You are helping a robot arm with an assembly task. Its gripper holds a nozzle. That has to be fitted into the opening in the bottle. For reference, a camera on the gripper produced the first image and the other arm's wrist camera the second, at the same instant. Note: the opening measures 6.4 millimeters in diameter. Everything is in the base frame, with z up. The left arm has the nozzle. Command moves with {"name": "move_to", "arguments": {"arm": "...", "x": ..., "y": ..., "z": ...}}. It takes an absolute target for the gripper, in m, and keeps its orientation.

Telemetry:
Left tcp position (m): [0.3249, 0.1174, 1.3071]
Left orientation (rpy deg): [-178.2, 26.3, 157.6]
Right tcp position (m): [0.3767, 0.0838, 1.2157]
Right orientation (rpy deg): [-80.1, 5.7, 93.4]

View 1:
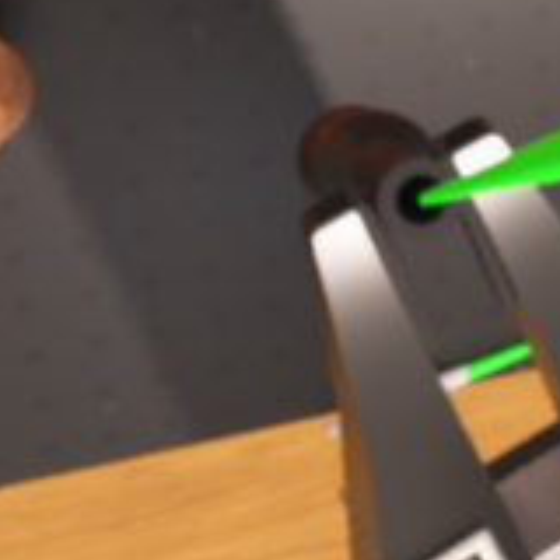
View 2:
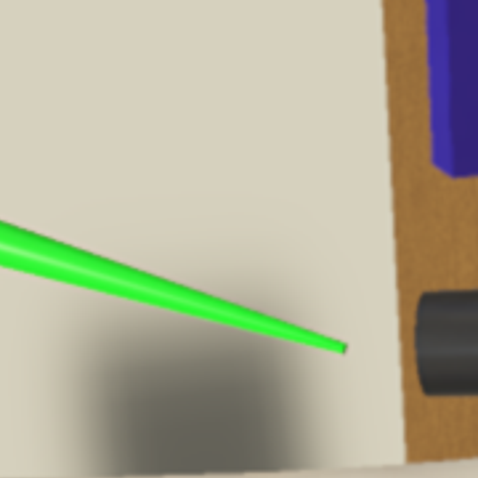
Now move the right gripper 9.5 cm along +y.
{"name": "move_to", "arguments": {"arm": "right", "x": 0.3767, "y": 0.1788, "z": 1.2157}}

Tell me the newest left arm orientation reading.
[-178.2, 26.3, 157.6]
